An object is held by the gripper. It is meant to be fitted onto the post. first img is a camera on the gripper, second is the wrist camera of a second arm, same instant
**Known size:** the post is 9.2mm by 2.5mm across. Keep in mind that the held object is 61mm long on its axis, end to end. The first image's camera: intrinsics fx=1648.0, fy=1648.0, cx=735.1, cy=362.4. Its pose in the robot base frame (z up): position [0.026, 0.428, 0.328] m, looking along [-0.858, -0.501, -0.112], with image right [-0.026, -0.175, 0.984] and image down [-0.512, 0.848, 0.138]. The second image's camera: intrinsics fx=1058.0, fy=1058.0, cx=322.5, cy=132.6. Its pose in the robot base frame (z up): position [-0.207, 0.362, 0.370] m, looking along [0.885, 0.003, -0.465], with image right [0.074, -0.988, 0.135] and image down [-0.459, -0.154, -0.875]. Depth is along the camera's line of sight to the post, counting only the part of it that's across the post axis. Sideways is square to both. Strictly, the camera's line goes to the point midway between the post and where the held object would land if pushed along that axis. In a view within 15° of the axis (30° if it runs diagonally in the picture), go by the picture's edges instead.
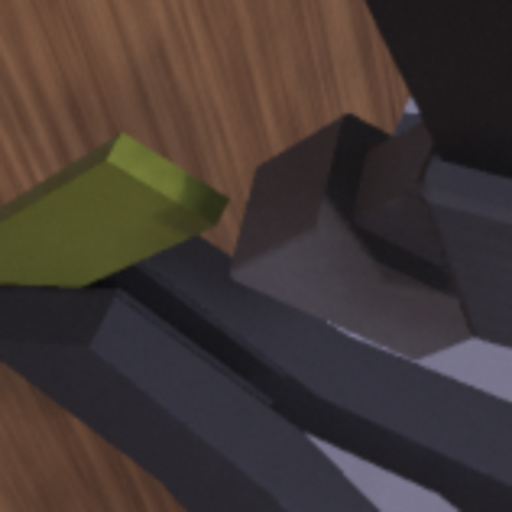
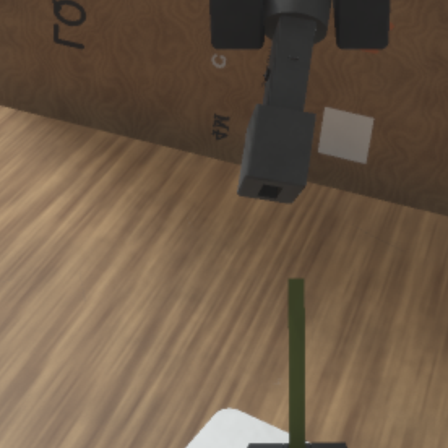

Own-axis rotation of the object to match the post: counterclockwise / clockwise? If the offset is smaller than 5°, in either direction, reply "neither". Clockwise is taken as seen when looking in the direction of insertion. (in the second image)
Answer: clockwise
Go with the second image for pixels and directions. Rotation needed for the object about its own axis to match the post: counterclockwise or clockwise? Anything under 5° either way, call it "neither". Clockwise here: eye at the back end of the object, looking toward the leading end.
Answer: clockwise
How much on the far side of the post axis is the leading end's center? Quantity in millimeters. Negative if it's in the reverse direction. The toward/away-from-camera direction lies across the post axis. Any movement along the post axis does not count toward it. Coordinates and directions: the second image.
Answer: -9.9
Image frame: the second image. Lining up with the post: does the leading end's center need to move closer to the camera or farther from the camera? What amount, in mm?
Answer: 9.9 mm farther
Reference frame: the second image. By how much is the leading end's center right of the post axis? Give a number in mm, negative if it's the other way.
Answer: -4.1
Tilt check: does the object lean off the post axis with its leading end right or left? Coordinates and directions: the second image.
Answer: left
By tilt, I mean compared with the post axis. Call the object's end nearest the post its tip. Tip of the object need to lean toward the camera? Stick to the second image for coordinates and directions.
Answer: Yes
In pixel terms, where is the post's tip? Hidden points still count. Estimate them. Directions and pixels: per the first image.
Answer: (170, 179)
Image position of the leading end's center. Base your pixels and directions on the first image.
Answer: (338, 266)
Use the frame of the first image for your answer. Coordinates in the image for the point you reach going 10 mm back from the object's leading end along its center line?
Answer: (421, 226)
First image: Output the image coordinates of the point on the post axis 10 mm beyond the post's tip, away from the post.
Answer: (226, 150)
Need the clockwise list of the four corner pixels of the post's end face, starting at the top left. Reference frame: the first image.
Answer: (121, 132), (230, 198), (216, 226), (106, 159)
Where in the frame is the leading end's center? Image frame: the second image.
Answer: (269, 191)
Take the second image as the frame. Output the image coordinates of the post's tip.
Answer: (296, 283)
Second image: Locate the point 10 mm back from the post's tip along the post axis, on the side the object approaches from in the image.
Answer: (296, 220)
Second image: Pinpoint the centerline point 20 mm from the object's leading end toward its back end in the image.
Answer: (288, 67)
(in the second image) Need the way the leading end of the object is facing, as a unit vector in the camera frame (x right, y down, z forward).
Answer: [-0.13, 0.96, -0.25]
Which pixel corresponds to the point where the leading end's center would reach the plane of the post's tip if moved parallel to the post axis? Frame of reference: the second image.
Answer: (269, 273)
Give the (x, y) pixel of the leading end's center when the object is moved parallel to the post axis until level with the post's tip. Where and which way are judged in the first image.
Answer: (262, 293)
